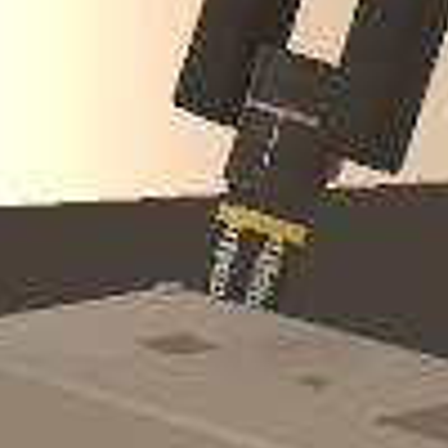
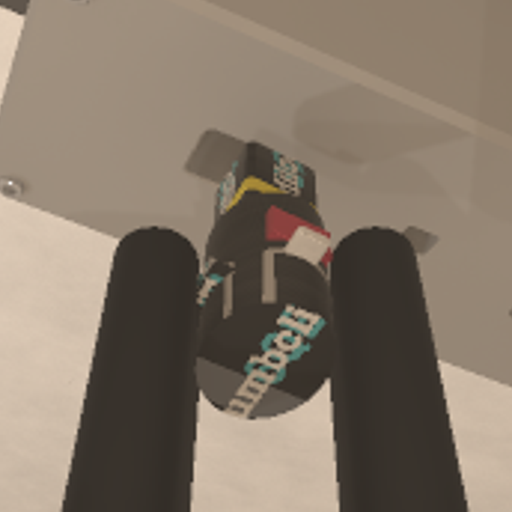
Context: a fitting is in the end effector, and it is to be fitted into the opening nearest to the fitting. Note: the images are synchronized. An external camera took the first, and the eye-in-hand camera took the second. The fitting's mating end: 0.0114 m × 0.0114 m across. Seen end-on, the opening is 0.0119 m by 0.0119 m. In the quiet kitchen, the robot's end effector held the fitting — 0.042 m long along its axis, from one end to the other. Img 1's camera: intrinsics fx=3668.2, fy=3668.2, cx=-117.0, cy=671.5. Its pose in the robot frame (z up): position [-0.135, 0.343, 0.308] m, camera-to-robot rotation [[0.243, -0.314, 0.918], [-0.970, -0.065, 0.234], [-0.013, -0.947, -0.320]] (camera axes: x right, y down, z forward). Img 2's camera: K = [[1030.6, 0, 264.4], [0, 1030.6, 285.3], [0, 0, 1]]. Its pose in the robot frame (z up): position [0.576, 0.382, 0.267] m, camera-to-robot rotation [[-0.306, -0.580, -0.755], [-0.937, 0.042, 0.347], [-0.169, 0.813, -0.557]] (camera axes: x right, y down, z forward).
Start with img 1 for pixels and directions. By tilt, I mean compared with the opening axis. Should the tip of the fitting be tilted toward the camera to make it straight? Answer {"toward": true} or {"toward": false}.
{"toward": false}

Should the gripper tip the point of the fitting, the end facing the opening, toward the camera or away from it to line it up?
Away from it

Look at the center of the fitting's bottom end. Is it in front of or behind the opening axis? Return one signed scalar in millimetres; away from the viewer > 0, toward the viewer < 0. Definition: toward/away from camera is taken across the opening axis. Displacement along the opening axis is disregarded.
2.4

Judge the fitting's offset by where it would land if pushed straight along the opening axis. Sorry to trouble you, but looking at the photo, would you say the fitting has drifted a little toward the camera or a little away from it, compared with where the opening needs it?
away

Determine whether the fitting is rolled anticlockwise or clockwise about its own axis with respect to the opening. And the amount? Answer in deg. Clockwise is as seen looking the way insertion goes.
Clockwise, 5 deg

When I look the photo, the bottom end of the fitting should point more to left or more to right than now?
right

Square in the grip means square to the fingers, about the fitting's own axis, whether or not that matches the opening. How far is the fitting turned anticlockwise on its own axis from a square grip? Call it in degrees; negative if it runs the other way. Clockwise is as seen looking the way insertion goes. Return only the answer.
-29

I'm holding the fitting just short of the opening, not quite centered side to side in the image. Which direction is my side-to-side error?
Rightward.

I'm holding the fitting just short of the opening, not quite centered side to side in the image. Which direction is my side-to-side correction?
Leftward.

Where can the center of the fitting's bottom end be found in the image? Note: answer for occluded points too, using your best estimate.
[236, 300]

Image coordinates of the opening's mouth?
[183, 343]

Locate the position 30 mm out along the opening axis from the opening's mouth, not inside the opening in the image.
[186, 167]

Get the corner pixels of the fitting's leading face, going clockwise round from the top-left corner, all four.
[199, 288], [232, 298], [274, 312], [241, 302]

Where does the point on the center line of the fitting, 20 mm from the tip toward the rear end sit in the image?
[273, 186]

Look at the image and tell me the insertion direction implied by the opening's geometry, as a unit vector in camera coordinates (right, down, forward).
[0.01, 0.95, 0.32]

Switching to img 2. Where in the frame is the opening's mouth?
[230, 165]

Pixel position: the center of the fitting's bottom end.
[264, 178]

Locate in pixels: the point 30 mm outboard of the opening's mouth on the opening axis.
[190, 323]

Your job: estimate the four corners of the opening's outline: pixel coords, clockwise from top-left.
[207, 128], [278, 157], [250, 199], [183, 172]

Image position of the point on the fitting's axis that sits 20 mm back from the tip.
[264, 255]

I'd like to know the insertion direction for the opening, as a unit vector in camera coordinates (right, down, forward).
[0.17, -0.81, 0.56]

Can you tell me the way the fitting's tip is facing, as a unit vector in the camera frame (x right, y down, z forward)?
[0.00, -0.60, 0.80]

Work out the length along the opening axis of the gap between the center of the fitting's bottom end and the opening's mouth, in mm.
6.9 mm

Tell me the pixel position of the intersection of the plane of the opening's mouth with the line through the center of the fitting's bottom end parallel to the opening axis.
[272, 144]

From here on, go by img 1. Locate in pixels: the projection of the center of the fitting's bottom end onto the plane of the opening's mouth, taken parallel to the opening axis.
[236, 340]
